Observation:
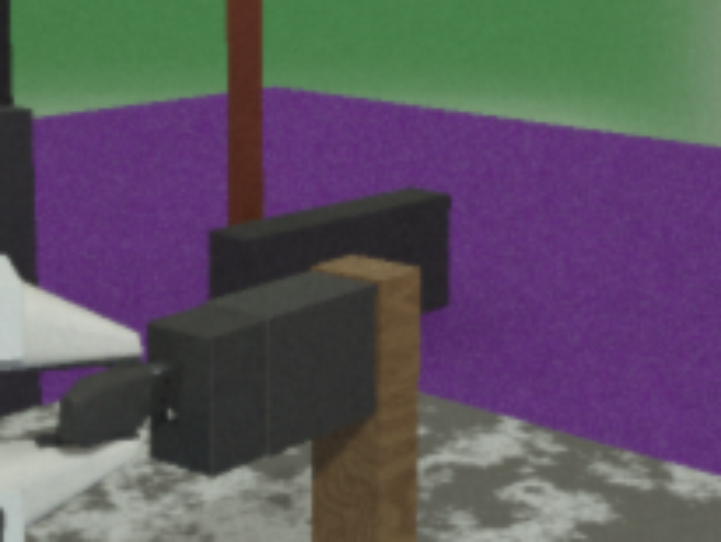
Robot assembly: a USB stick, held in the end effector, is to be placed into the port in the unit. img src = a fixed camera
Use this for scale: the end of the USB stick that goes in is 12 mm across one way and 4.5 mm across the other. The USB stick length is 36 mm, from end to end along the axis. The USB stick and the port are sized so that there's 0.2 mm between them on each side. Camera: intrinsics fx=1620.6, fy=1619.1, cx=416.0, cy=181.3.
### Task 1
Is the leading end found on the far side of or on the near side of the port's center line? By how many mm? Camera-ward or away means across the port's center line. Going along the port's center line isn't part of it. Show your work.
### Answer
Leading end at [175, 381], port at [169, 400]
Gap along the axis ≈ 0.1 mm
Pushed straight in, it lands at [175, 381]
Its miss has a component of 11.9 px to the near side
Scale that way ≈ 2.75 px/mm
Offset = 11.9 / 2.75 = 4.3 mm
Final answer: near side, 4.3 mm
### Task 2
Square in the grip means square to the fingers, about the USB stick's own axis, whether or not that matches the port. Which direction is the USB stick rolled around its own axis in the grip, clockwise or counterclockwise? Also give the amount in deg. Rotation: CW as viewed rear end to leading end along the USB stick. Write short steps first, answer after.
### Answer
Across its leading end, its midline runs from [171, 402] to [178, 359]
Square in the fingers, that would run from [174, 404] to [175, 358]
So it's rolled about 10° clockwise
Final answer: clockwise, 10 deg
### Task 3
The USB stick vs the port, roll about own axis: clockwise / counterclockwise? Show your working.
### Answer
Across its leading end, its midline runs from [171, 402] to [178, 359]
Matched to the port, that would run from [175, 404] to [174, 358]
So it's rolled about 13° clockwise
Final answer: clockwise
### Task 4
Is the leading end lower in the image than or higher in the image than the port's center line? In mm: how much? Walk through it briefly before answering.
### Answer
Leading end at [175, 381], port at [169, 400]
Gap along the axis ≈ 0.1 mm
Pushed straight in, it lands at [175, 381]
Its miss has a component of 16.1 px toward the top of the picture
Scale that way ≈ 4.01 px/mm
Offset = 16.1 / 4.01 = 4.0 mm
Final answer: higher, 4.0 mm
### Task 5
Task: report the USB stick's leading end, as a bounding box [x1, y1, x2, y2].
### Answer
[165, 356, 185, 406]
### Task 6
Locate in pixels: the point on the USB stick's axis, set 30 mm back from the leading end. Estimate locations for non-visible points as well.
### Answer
[84, 412]
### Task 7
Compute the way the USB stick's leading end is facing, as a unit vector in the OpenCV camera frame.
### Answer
[0.59, -0.15, 0.79]
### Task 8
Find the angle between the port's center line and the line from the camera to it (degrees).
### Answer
48 deg
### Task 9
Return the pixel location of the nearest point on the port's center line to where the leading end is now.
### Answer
[169, 400]
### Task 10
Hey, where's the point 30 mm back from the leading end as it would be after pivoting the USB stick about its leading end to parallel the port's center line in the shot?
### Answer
[84, 412]
